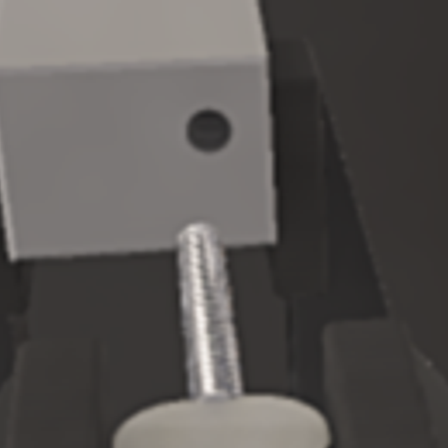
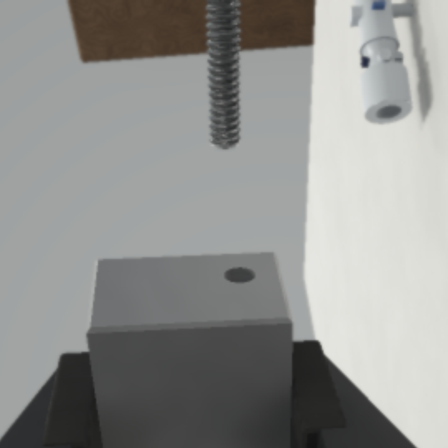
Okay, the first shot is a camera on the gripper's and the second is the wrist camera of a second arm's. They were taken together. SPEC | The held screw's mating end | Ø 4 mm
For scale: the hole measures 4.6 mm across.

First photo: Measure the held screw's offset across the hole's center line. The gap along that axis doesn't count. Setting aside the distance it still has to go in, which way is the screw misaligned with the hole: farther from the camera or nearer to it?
Farther
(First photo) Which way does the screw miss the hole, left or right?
left
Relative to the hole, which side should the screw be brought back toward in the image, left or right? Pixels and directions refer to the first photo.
Right
